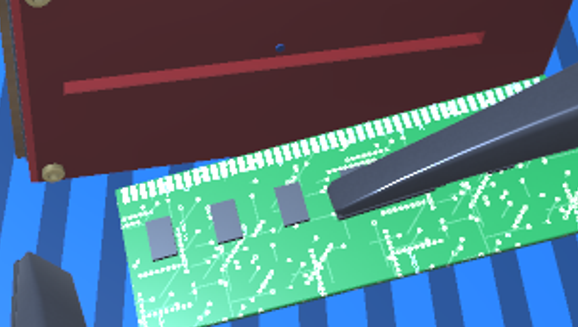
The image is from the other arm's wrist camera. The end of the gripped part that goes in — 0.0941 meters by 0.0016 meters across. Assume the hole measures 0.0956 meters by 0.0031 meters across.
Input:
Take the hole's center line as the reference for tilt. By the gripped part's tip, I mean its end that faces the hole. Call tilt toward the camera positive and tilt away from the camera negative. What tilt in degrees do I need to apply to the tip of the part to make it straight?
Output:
-8°
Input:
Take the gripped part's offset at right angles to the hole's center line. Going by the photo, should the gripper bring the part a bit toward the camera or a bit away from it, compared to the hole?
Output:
A bit toward the camera, 6.2 mm.
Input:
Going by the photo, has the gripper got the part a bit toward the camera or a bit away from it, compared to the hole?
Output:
A bit away from the camera, 6.2 mm.
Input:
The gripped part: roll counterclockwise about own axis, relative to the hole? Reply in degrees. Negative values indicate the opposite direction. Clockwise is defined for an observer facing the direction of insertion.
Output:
+15
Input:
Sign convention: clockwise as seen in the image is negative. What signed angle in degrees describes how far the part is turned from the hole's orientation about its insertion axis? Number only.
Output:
15
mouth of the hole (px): [277, 62]
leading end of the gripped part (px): [326, 134]
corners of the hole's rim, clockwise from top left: [68, 83], [478, 33], [475, 43], [69, 92]
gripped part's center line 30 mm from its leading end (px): [366, 261]
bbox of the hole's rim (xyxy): [68, 33, 478, 92]
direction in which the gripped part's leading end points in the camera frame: [-0.16, -0.79, 0.58]
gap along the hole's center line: 18.5 mm
